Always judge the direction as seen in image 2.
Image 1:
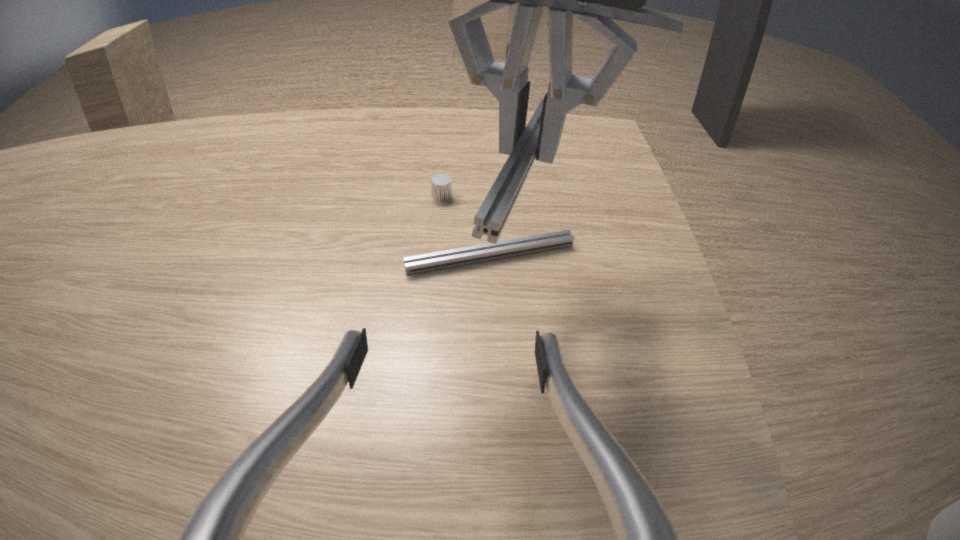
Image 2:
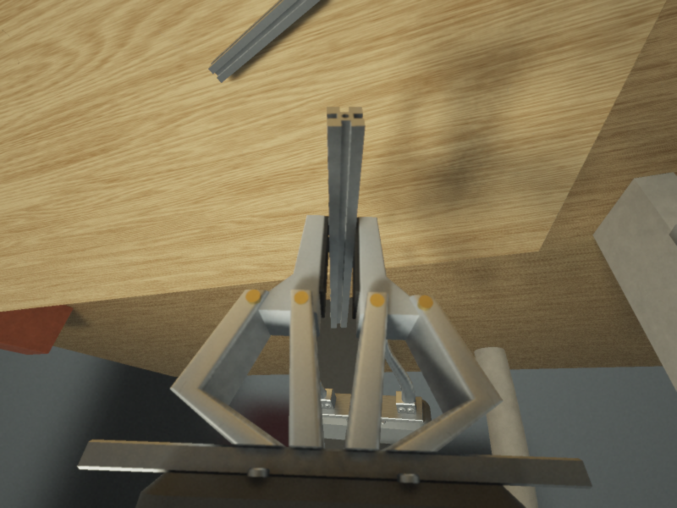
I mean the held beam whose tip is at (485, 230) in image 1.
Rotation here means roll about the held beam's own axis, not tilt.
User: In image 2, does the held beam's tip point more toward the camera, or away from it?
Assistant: away
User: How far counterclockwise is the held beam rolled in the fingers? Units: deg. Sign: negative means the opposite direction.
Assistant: 4
